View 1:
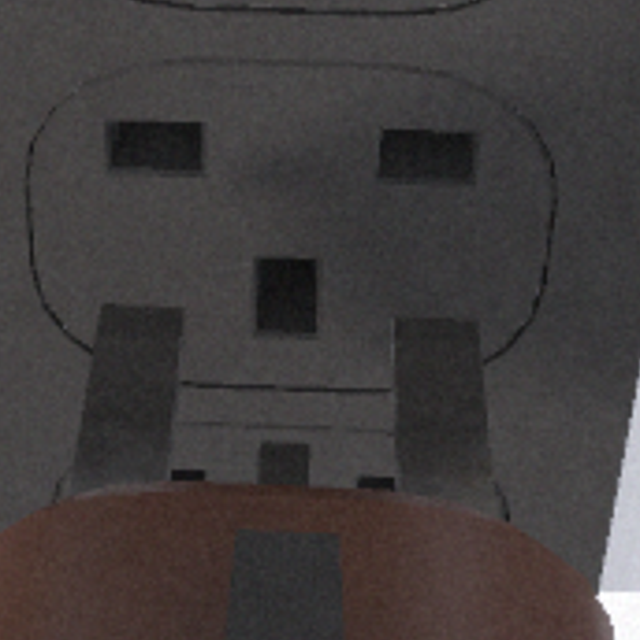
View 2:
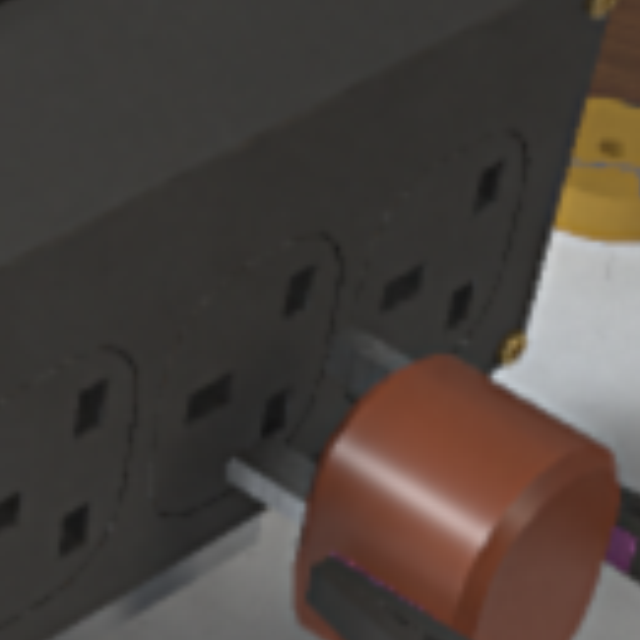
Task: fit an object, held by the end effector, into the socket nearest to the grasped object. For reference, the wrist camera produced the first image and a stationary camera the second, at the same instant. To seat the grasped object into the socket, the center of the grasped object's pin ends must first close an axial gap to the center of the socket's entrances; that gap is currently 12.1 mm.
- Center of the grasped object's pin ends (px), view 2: (280, 434)
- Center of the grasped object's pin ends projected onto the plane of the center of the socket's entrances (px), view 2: (218, 394)

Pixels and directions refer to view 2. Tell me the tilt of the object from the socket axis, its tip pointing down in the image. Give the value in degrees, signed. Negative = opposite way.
0
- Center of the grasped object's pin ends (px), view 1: (286, 408)

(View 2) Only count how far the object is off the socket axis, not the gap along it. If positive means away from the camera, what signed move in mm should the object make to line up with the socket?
+4.1 mm

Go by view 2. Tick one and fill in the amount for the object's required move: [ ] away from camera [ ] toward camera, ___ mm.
Away from camera, 4.1 mm
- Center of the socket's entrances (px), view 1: (288, 237)
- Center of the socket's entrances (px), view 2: (244, 378)
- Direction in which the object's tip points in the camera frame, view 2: [-0.66, -0.54, 0.52]
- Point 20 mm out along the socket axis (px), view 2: (348, 444)
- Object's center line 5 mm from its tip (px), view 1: (283, 466)
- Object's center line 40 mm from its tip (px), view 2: (499, 572)

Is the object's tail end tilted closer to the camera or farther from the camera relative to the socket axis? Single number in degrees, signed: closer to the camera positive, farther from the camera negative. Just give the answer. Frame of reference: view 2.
0

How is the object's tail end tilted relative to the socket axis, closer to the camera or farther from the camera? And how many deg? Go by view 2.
0 deg
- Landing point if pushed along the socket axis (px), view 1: (289, 283)
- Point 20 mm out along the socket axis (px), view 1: (283, 453)
